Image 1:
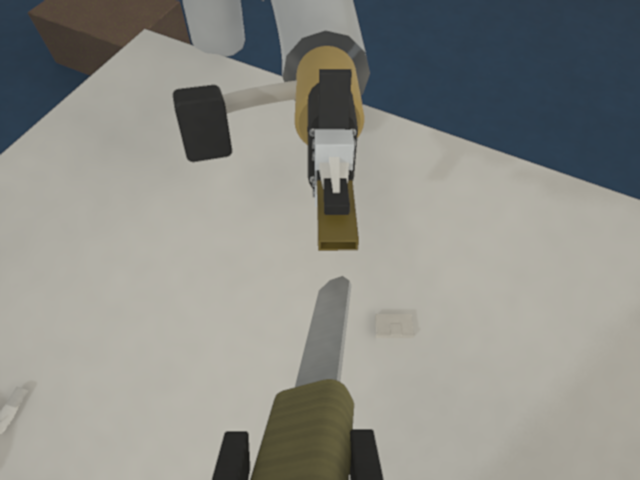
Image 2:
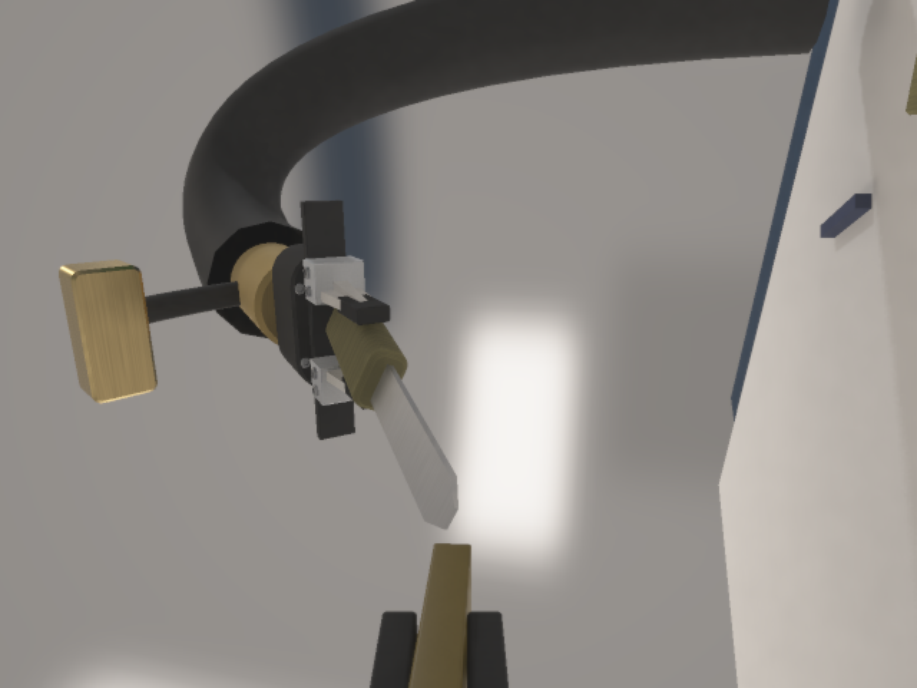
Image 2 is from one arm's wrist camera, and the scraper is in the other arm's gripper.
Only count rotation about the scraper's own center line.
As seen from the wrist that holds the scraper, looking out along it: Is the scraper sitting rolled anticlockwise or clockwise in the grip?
anticlockwise
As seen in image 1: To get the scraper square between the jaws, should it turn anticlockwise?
no
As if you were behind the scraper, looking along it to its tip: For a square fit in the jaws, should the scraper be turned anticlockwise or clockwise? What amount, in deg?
clockwise, 25 deg
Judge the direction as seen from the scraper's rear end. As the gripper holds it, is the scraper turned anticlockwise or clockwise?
anticlockwise
